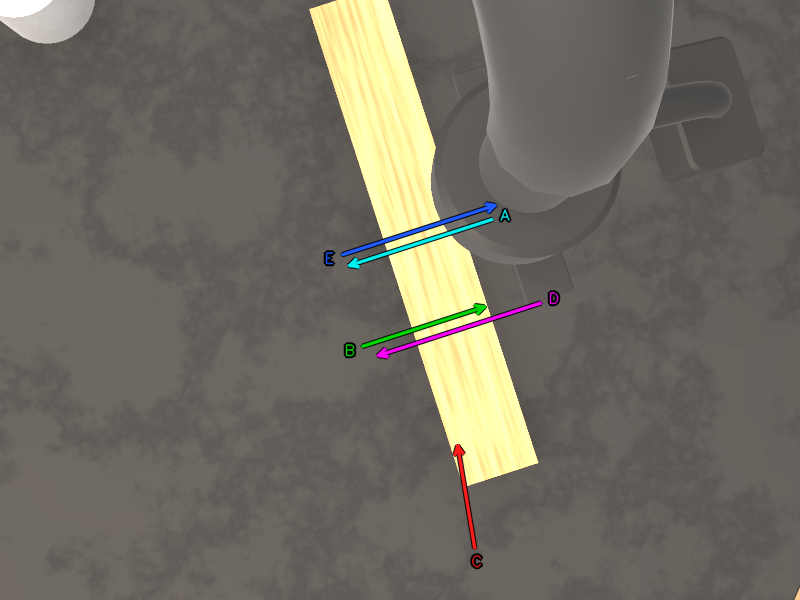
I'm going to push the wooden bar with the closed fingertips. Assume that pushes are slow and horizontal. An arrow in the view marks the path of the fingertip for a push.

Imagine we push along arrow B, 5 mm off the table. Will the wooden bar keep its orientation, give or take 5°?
No

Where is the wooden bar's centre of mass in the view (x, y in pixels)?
[422, 236]
